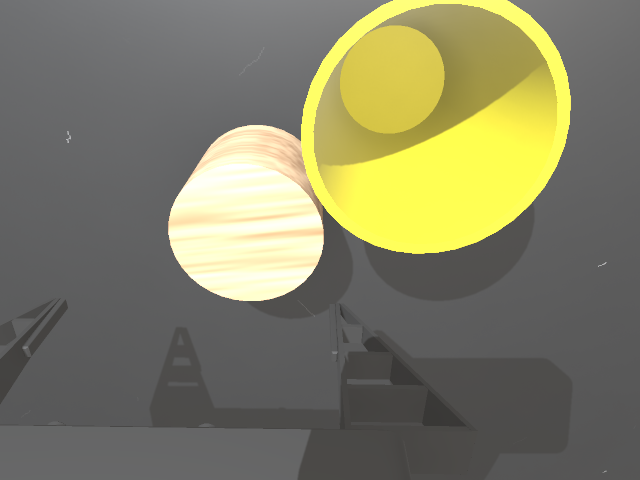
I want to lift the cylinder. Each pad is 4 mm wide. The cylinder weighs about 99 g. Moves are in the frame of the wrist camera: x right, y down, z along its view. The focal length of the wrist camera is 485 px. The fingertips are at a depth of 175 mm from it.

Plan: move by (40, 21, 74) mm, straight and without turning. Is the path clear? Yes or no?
Yes
